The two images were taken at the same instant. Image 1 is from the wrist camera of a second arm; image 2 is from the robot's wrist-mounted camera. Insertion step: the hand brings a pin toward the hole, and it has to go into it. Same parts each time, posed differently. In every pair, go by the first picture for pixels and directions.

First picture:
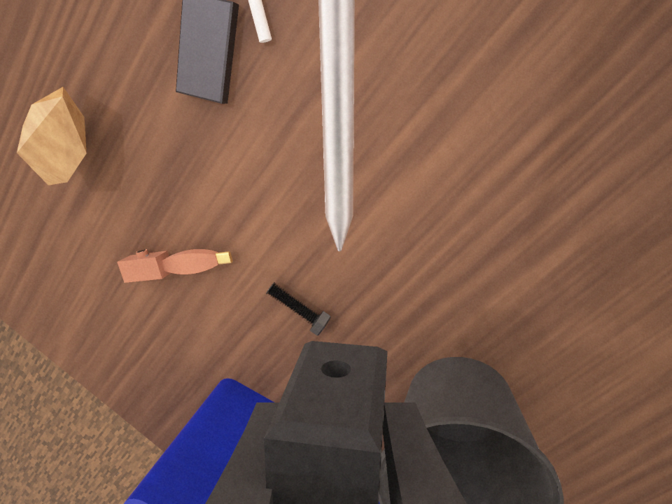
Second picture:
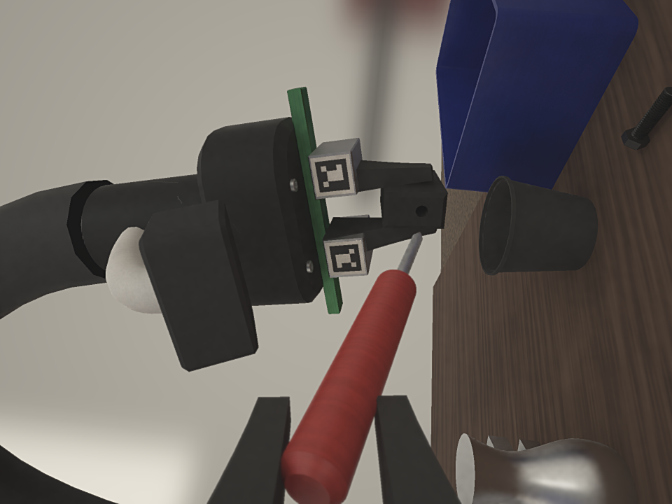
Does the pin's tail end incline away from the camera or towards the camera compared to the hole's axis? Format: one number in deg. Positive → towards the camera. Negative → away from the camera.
+15

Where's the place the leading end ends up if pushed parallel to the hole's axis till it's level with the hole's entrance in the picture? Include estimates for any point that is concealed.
[337, 380]

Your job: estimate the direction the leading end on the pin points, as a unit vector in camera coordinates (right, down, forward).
[0.01, 0.83, 0.55]

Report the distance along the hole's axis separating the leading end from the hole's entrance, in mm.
20

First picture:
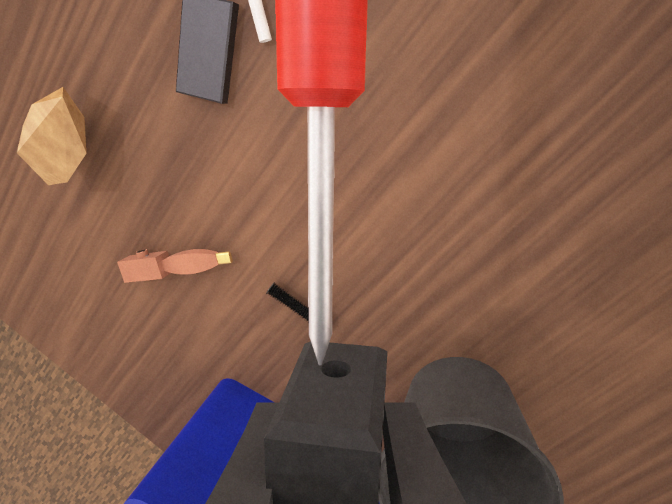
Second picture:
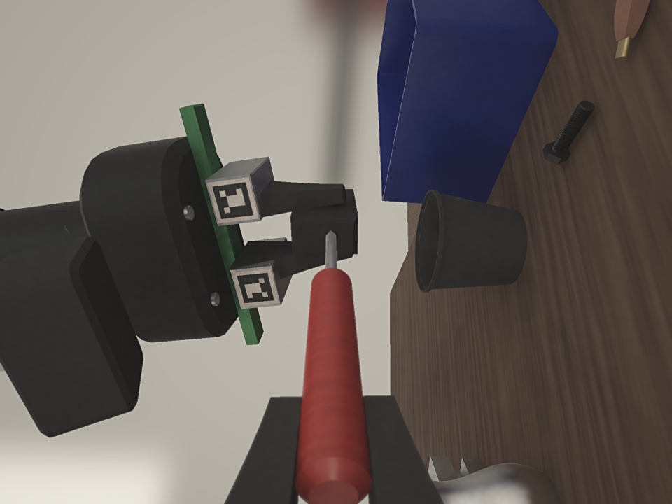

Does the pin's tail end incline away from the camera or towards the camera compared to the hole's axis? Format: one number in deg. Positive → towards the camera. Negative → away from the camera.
0

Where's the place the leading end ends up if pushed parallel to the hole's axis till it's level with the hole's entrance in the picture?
[320, 367]

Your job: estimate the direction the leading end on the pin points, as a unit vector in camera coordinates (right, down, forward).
[-0.01, 0.95, 0.31]

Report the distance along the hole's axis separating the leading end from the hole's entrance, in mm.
1

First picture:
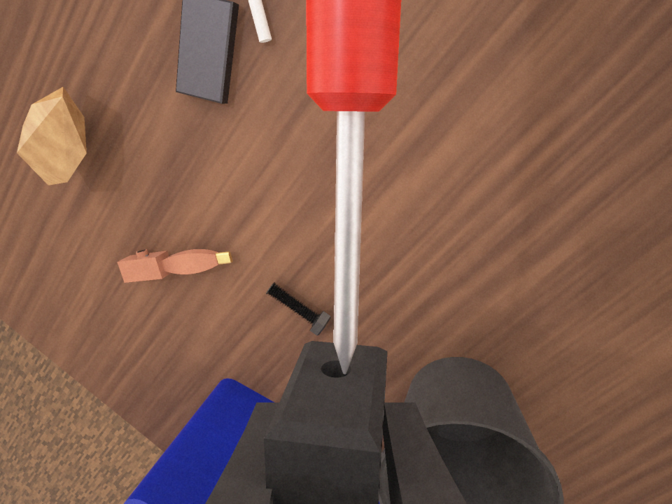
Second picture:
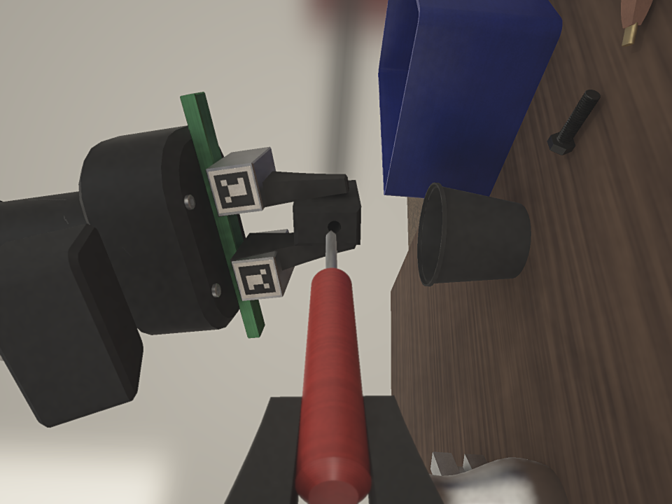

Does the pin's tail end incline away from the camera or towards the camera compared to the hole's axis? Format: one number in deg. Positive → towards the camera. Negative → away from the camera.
0

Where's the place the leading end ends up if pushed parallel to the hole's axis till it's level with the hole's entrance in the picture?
[344, 373]

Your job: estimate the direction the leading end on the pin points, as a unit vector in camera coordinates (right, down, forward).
[-0.01, 0.95, 0.31]

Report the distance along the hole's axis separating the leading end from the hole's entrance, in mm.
0

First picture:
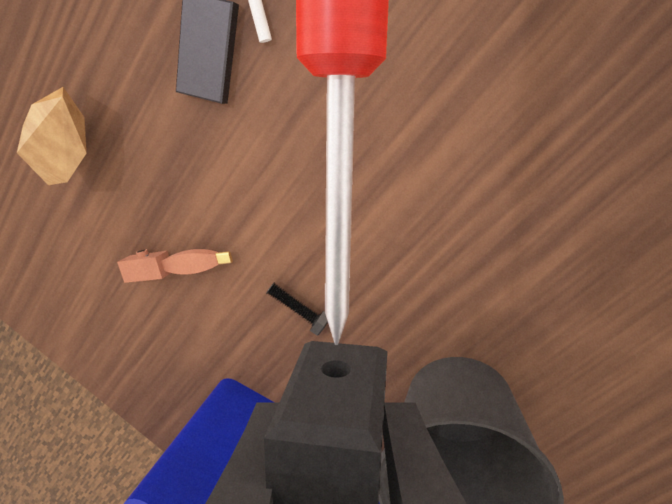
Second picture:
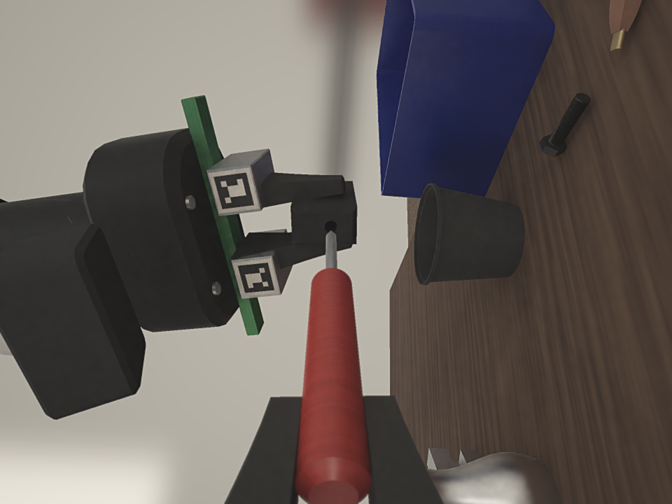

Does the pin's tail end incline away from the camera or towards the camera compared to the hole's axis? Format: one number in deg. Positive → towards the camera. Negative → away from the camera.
0

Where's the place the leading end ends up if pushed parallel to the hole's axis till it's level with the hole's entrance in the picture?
[336, 368]

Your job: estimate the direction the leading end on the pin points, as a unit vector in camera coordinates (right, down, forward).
[-0.01, 0.95, 0.31]

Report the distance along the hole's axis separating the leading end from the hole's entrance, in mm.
4

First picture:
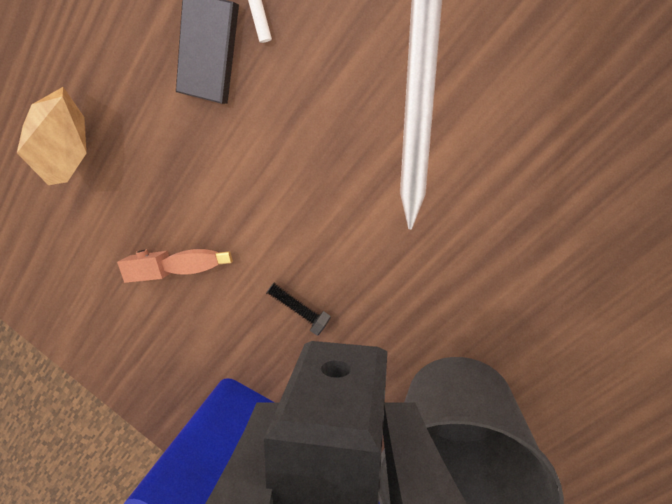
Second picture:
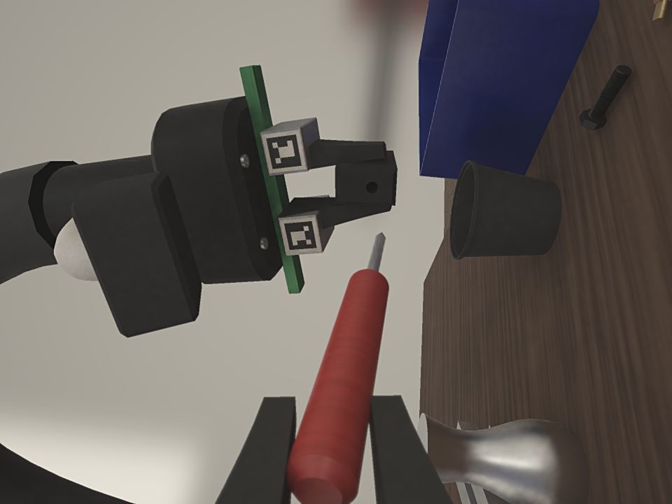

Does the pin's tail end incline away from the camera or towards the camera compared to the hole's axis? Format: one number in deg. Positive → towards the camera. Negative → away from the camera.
+6

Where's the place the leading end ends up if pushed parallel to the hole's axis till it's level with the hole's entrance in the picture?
[400, 362]

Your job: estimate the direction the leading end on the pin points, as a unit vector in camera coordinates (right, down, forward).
[0.00, 0.91, 0.41]

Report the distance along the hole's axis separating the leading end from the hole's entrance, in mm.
22

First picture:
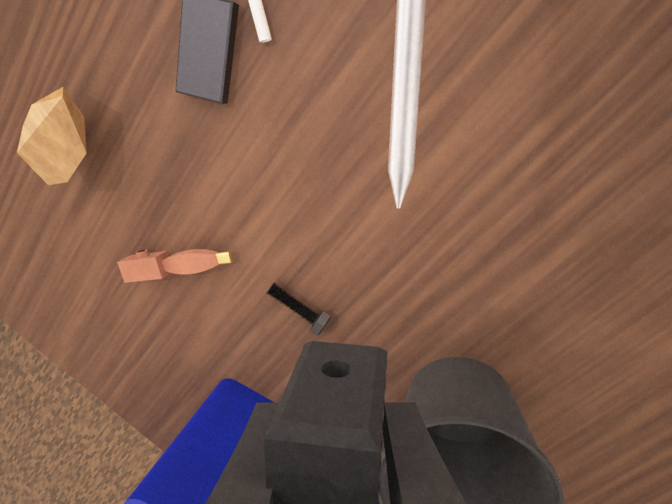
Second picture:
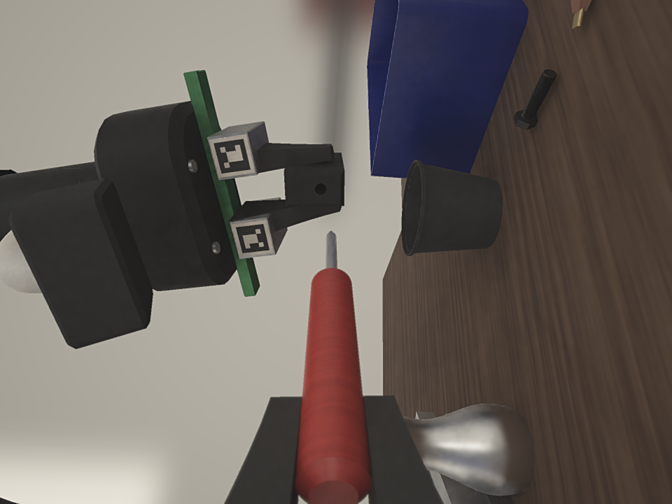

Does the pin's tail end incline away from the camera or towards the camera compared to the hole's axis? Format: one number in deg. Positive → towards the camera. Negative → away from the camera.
+1

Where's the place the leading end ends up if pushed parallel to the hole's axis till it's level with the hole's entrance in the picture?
[389, 361]

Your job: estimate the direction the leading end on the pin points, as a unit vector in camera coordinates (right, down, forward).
[-0.01, 0.95, 0.32]

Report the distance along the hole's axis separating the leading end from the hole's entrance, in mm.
25
